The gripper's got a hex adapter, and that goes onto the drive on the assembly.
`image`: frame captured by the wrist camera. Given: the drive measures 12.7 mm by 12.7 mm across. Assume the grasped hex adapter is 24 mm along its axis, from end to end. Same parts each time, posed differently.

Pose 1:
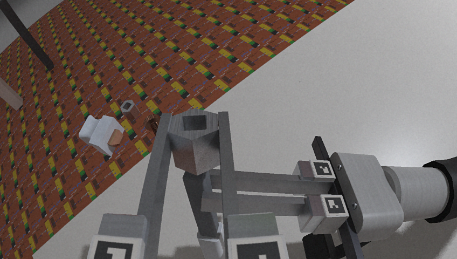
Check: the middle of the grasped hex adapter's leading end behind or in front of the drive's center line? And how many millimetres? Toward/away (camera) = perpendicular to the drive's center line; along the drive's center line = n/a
0 mm

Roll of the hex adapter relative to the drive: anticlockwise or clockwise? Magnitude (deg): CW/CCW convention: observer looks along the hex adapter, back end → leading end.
Anticlockwise, 14.2°
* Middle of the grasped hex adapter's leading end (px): (198, 157)
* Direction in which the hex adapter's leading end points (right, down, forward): [0.01, 0.81, 0.59]
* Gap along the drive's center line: 9 mm

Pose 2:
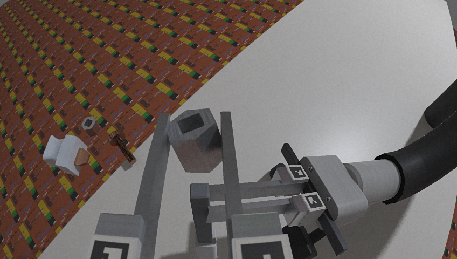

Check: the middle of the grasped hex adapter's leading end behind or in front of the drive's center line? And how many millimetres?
In front, 3 mm

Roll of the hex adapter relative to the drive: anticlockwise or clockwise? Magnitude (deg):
Anticlockwise, 14.2°
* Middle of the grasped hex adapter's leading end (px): (203, 156)
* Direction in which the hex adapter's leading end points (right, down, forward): [0.23, 0.76, 0.60]
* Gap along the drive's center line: 33 mm

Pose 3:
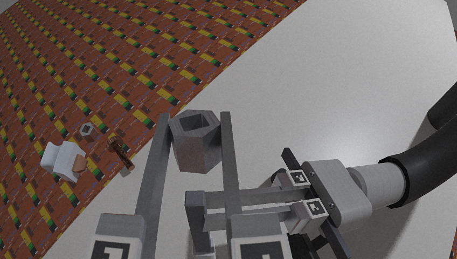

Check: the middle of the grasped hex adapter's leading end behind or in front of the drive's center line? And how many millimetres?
Behind, 3 mm

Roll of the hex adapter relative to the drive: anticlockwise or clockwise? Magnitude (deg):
Anticlockwise, 19.1°
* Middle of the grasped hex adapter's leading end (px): (198, 158)
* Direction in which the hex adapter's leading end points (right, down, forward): [0.02, 0.82, 0.57]
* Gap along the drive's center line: 30 mm

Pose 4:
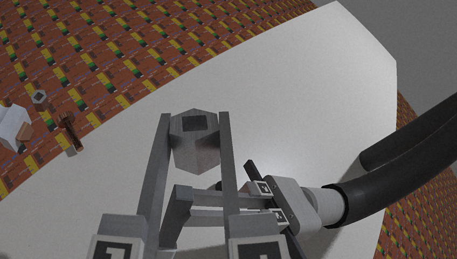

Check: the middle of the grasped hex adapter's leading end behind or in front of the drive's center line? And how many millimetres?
0 mm

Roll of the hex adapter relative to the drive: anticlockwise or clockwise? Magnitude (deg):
Clockwise, 3.3°
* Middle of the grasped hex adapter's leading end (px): (197, 157)
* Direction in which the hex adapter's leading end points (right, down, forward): [-0.01, 0.80, 0.61]
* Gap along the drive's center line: 31 mm

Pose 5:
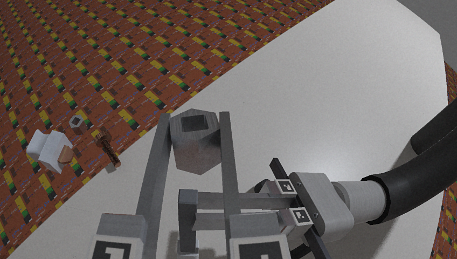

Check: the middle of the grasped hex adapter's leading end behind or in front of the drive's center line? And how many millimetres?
Behind, 1 mm

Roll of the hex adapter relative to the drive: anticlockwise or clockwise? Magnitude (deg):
Anticlockwise, 9.5°
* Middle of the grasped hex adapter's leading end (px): (197, 157)
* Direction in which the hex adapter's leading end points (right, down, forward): [-0.01, 0.80, 0.61]
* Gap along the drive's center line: 32 mm

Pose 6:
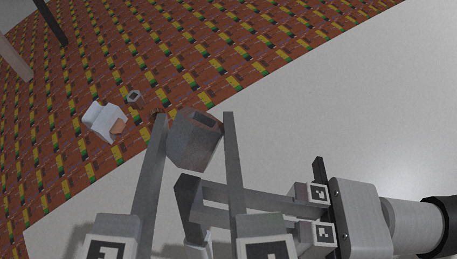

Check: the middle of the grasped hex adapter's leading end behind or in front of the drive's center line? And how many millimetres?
Behind, 4 mm

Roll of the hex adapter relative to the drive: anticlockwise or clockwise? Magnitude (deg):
Anticlockwise, 1.3°
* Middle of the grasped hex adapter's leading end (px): (186, 157)
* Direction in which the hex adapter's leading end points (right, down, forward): [-0.41, 0.86, 0.31]
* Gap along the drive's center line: 16 mm

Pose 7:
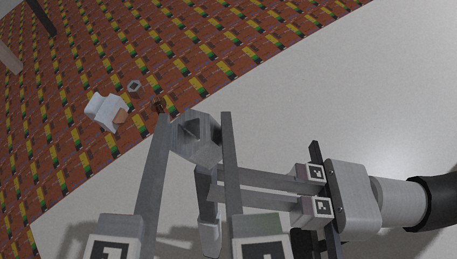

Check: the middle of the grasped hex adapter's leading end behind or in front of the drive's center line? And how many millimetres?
In front, 4 mm

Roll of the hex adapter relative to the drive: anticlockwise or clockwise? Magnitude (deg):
Anticlockwise, 13.8°
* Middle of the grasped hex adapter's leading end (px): (208, 147)
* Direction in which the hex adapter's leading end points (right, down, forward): [0.36, 0.39, 0.85]
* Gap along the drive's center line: 21 mm

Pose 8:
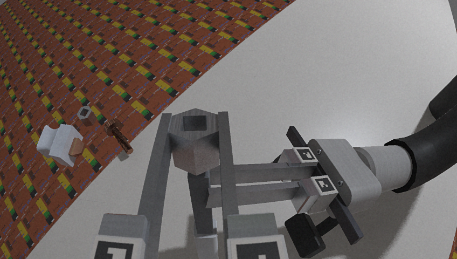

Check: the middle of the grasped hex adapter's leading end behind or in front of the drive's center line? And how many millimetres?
0 mm

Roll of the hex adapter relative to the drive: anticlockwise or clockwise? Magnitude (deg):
0.0°
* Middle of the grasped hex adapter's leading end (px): (197, 157)
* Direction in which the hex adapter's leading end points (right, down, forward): [-0.01, 0.80, 0.61]
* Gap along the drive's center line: 9 mm
